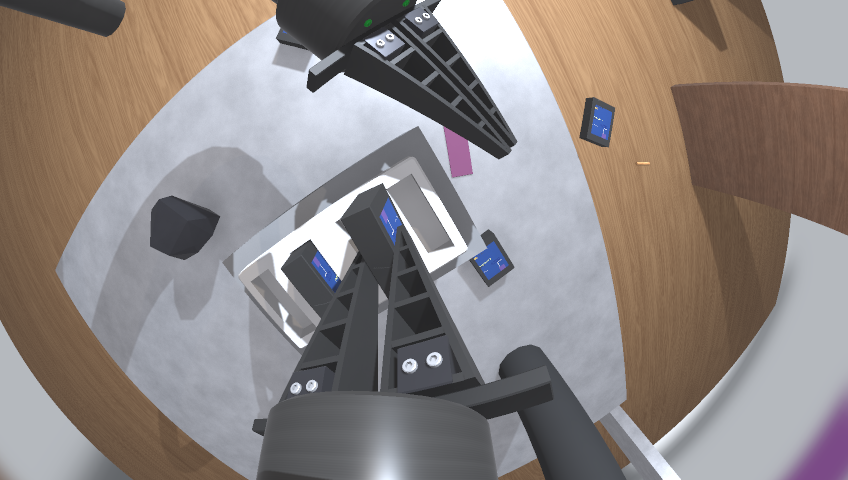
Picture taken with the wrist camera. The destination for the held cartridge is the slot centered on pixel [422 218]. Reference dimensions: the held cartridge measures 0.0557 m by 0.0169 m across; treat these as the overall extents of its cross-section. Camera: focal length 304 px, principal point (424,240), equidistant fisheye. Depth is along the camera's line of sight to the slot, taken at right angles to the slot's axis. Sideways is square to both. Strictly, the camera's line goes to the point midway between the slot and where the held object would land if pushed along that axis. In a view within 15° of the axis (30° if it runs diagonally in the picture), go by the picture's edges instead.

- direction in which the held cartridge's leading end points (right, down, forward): [0.03, -0.44, 0.90]

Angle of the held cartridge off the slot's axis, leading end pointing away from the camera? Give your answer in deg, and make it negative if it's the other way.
-4

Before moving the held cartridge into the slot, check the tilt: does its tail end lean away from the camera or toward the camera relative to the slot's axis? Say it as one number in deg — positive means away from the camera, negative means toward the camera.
4

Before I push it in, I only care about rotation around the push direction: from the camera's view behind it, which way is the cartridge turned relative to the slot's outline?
Clockwise

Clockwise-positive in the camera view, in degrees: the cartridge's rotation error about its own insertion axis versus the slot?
6°

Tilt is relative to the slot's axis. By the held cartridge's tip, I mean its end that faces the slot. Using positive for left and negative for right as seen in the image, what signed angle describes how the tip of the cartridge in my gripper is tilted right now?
-13°

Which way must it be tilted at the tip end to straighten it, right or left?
left
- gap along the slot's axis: 6.4 mm

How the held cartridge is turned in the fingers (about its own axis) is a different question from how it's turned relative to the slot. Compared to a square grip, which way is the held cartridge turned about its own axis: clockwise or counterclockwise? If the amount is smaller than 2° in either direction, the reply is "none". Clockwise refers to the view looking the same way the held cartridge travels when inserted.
none

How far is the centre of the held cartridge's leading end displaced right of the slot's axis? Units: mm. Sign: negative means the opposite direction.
-20.3

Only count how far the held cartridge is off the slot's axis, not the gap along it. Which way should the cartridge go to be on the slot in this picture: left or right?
right
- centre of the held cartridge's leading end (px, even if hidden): (391,227)
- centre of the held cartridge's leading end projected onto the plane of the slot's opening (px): (390,224)
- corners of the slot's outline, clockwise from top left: (386,189), (411,173), (455,246), (431,260)
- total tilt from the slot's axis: 13°
